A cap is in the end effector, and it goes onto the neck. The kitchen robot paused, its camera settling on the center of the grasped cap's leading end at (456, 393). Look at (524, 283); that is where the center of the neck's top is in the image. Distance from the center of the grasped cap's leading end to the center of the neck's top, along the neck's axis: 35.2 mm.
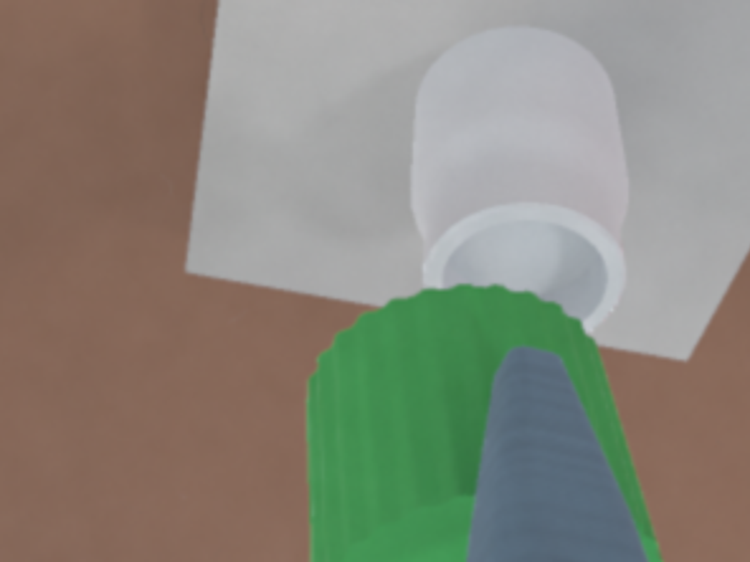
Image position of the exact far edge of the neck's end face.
(524, 349)
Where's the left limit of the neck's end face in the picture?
(427, 285)
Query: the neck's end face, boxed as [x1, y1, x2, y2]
[427, 209, 622, 349]
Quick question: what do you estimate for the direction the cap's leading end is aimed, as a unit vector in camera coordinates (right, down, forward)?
[-0.12, -0.64, 0.76]
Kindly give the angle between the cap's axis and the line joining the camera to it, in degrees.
48.1°
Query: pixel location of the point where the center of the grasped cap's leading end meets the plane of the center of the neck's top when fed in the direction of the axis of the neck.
(457, 217)
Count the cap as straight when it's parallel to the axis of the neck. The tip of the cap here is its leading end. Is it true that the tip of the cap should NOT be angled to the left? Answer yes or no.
yes
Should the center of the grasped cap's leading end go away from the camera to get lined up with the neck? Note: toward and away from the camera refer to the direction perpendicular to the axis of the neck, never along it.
yes
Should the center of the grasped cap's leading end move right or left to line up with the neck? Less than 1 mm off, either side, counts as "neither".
right
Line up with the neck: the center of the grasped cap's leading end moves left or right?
right
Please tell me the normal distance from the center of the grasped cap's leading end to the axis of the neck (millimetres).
17.5 mm
